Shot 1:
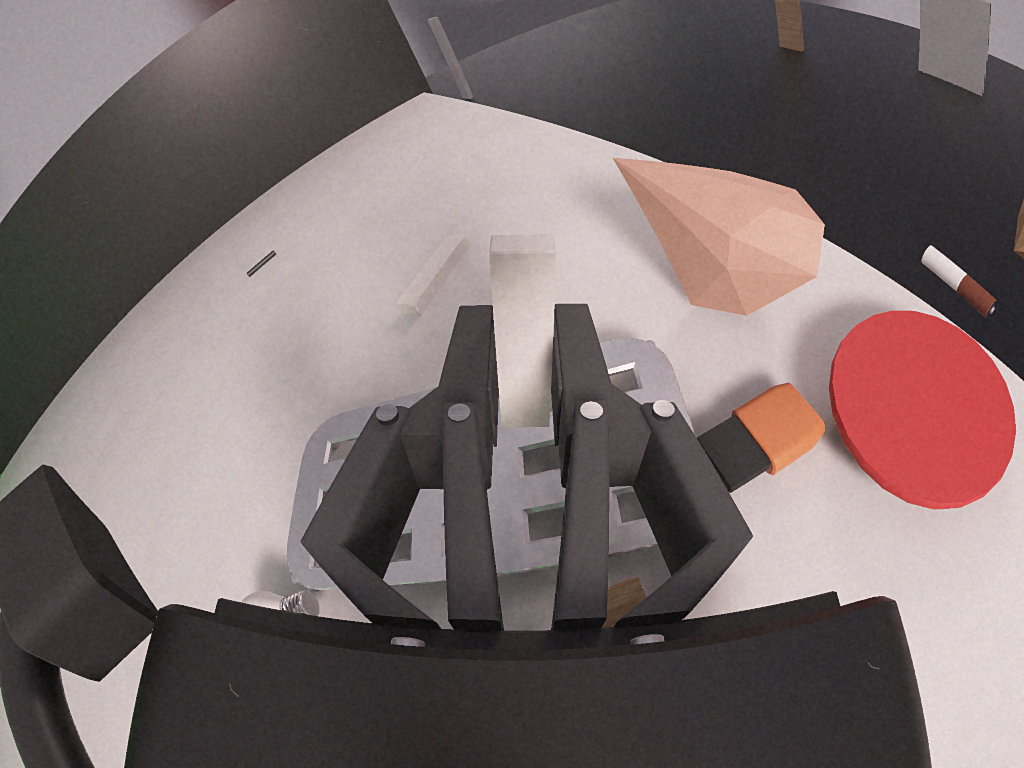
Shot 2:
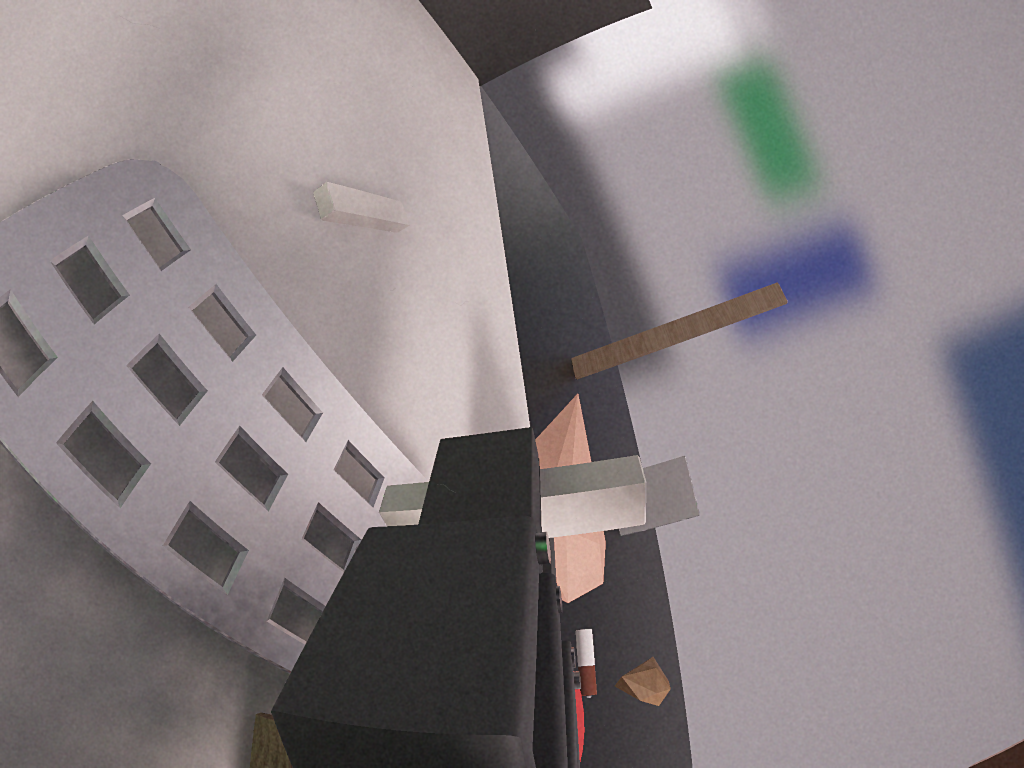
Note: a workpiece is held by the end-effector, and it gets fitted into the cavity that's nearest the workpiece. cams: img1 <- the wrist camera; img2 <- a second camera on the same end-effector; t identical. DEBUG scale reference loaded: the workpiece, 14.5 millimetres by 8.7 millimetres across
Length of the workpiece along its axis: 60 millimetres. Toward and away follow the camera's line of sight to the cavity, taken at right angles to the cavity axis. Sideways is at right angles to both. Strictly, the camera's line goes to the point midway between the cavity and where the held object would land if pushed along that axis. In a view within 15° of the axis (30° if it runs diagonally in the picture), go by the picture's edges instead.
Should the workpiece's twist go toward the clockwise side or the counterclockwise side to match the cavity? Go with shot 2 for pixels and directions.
counterclockwise
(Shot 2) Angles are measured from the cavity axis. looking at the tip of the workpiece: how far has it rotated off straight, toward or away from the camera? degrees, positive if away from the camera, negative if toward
-17°
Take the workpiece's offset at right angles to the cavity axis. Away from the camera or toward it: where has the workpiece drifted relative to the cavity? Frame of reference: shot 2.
Away from it
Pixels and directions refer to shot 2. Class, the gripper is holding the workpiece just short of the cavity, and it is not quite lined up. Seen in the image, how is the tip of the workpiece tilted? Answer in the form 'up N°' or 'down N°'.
up 7°
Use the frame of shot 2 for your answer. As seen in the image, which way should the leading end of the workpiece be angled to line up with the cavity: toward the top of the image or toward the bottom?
bottom
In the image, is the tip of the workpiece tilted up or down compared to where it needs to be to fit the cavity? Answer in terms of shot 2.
up
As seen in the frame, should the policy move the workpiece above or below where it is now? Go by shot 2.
Below
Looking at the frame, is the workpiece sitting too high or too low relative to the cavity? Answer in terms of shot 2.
Too high
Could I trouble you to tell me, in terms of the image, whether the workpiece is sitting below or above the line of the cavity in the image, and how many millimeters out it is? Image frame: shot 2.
Above, 2.7 mm
